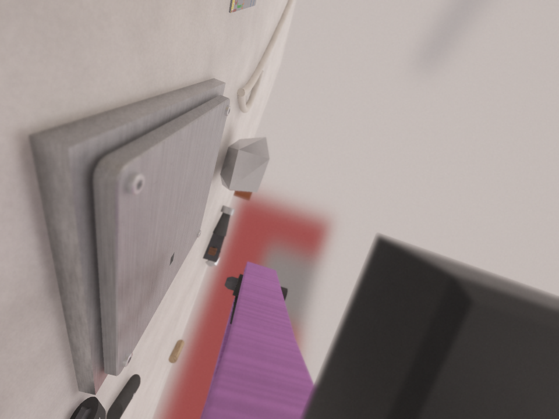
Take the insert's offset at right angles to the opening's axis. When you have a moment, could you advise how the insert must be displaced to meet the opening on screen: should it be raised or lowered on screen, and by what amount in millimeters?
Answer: Raised, 2.5 mm

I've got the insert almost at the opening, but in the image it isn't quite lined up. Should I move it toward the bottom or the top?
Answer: top
